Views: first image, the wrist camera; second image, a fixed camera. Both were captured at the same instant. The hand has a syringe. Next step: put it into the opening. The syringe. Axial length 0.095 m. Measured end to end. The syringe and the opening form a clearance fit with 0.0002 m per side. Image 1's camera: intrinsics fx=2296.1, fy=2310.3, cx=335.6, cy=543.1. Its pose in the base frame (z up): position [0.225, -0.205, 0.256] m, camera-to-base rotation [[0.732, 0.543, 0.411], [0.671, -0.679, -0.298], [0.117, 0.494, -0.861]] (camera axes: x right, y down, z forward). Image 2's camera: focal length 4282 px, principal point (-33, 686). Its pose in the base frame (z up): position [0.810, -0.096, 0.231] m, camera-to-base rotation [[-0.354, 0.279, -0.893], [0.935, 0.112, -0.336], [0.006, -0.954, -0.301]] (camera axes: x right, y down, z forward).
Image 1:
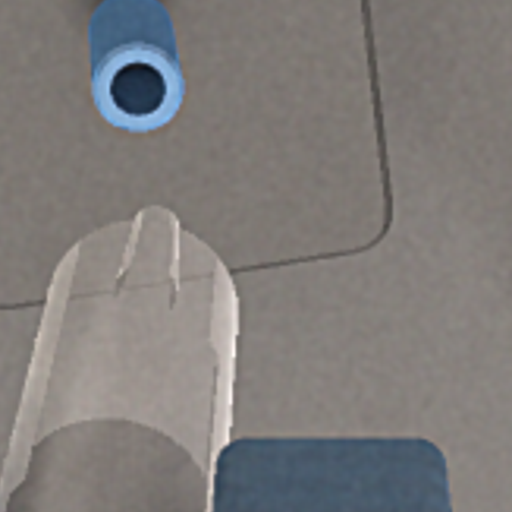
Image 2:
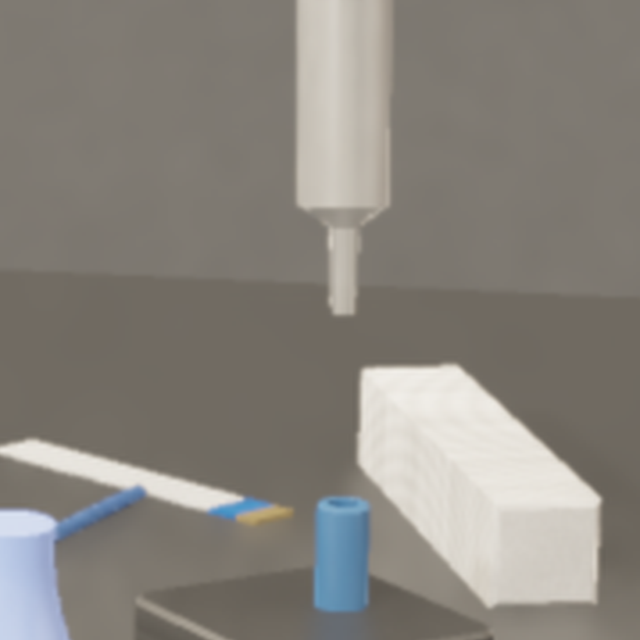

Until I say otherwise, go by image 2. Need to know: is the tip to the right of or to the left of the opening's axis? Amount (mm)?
Left, 1 mm
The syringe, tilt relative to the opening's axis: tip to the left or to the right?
Right
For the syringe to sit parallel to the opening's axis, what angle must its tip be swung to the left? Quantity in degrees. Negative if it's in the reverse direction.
2
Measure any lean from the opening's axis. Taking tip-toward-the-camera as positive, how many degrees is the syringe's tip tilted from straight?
6 degrees
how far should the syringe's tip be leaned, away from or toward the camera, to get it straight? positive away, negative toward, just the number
+6°
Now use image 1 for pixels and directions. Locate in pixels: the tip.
(156, 227)
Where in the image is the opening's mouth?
(138, 89)
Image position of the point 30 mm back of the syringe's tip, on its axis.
(126, 415)
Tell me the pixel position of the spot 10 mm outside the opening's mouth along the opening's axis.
(144, 132)
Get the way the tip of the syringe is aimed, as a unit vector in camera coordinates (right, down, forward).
[-0.01, -0.48, 0.88]
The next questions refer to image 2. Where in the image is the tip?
(343, 313)
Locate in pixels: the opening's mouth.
(344, 503)
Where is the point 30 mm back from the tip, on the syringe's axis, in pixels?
(344, 86)
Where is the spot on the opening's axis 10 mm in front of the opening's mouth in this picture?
(346, 431)
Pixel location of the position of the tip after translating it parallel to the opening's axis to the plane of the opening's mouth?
(337, 504)
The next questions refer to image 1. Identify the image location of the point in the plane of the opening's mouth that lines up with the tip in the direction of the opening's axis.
(139, 101)
